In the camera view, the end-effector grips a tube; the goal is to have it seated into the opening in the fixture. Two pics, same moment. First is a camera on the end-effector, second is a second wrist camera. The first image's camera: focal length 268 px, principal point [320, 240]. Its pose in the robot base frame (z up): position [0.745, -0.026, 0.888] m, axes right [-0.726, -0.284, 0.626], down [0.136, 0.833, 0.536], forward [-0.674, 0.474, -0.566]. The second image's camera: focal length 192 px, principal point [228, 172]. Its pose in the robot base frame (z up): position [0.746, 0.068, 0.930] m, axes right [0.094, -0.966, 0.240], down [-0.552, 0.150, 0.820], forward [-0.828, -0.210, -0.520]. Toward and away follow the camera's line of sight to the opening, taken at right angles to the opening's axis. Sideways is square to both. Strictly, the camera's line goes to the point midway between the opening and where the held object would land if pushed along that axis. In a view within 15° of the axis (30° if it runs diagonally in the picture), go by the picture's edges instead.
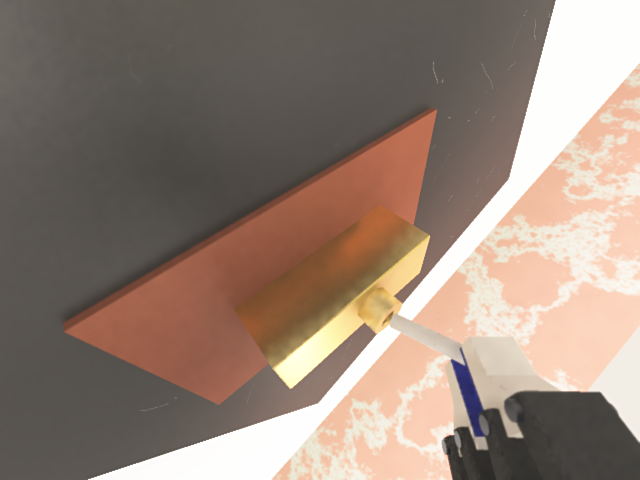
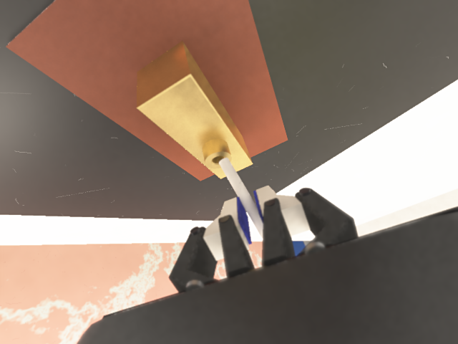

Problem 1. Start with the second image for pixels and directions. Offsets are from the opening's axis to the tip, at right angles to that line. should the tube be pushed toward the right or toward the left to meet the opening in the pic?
toward the left
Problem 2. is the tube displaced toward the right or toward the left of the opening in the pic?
toward the right
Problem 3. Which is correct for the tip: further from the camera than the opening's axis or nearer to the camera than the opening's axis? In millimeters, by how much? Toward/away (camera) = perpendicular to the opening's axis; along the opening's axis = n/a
1.7 mm nearer
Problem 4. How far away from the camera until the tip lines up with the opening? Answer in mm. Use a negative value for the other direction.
1.7
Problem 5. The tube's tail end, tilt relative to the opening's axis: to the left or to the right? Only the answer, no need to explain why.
right
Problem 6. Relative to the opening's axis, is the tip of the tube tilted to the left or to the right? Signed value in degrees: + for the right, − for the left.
-13
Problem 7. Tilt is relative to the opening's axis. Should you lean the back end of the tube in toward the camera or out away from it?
toward
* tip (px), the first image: [393, 320]
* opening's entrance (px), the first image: [389, 318]
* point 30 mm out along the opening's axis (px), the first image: [451, 375]
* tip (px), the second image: [223, 160]
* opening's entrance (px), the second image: [218, 160]
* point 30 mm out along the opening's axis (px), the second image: [230, 204]
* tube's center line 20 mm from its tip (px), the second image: [239, 188]
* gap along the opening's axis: 2.5 mm
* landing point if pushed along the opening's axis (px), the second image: [222, 157]
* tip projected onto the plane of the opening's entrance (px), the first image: [388, 316]
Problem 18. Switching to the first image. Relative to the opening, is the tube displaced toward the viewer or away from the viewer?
Toward the viewer
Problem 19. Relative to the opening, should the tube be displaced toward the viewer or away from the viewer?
Away from the viewer
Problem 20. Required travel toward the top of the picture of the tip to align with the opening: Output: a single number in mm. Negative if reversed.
-0.6
